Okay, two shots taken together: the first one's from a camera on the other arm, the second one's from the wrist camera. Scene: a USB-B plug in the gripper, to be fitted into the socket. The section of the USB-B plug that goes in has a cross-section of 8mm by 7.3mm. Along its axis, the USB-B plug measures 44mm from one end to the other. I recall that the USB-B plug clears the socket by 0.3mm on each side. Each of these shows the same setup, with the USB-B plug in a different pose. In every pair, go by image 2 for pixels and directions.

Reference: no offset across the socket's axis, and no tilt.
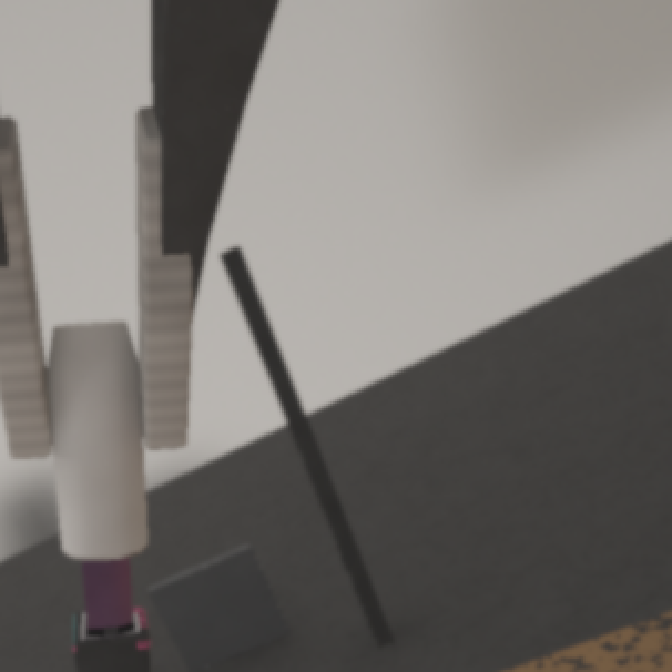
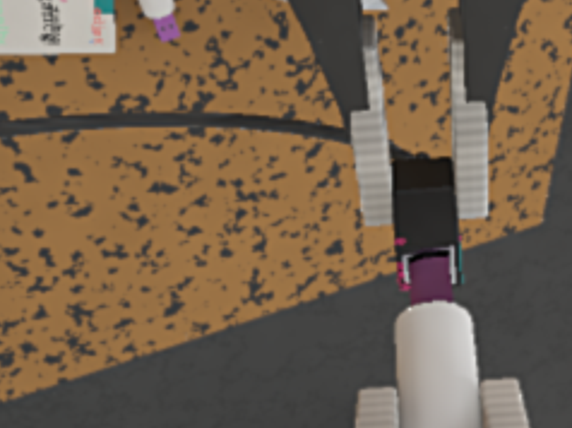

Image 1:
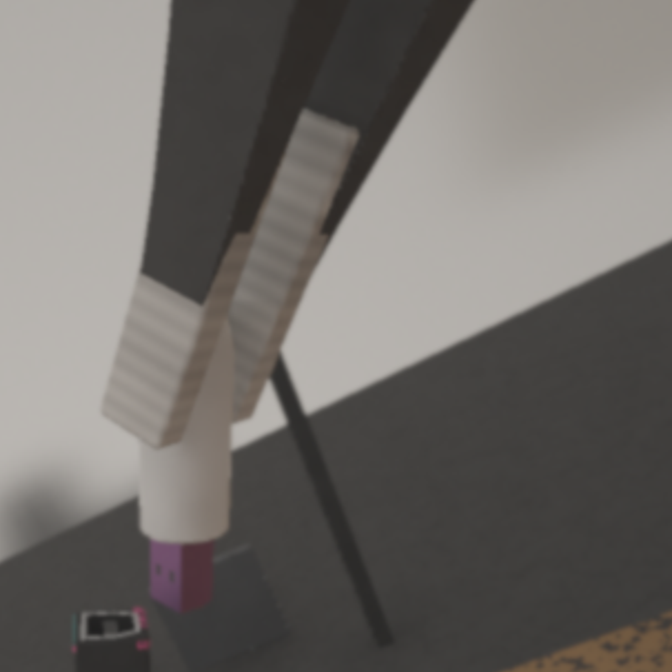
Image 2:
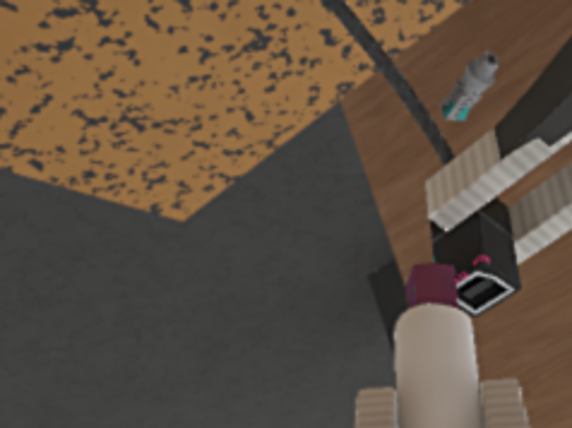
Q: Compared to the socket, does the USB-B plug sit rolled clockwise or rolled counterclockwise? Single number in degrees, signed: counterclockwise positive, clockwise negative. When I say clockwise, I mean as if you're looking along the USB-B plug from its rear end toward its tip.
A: 30.4
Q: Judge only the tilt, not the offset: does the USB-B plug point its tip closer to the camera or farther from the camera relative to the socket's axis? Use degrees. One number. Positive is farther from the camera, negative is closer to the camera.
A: 2.2

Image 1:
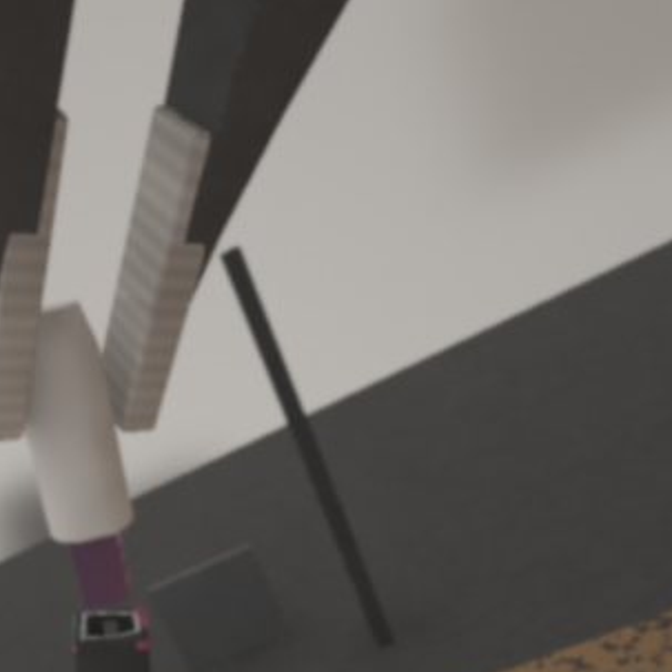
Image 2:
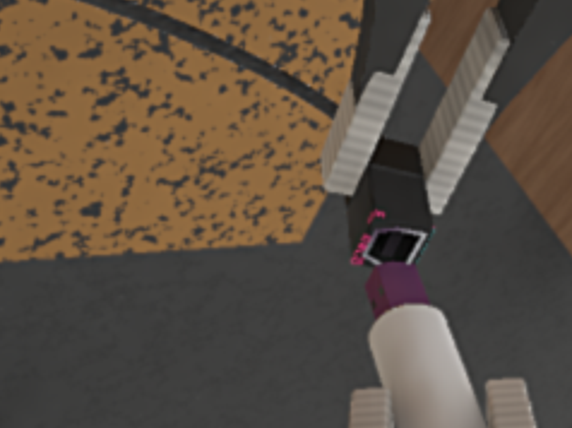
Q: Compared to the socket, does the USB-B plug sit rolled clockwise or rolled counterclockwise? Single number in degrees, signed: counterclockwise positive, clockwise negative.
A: -2.6
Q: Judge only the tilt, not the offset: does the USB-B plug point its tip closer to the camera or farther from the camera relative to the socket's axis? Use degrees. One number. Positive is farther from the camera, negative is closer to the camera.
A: -0.9

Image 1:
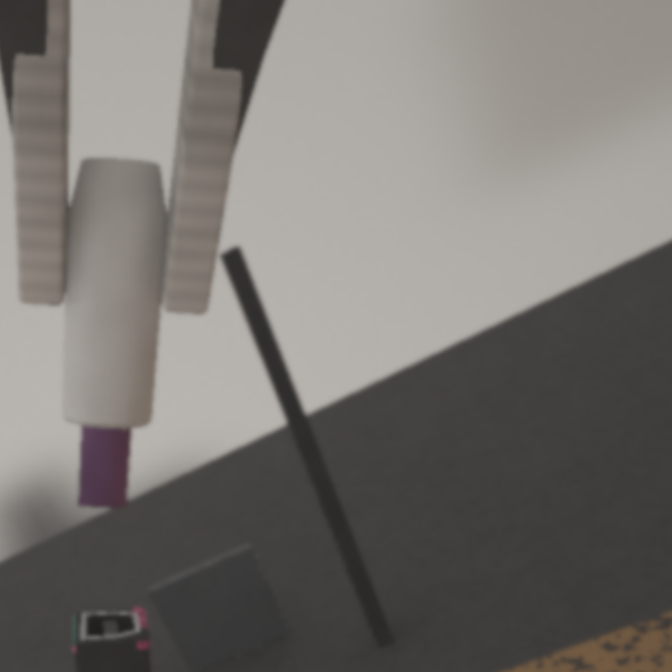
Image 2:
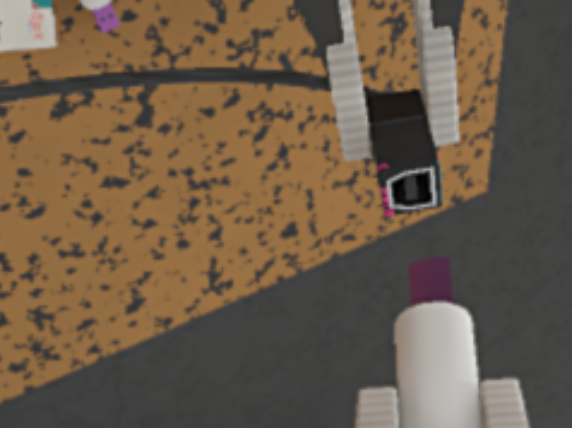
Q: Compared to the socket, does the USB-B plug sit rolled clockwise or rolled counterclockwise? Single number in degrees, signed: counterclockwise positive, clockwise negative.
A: -0.7
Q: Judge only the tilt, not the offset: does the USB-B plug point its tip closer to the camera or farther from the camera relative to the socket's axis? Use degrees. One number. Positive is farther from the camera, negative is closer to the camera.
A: 1.4
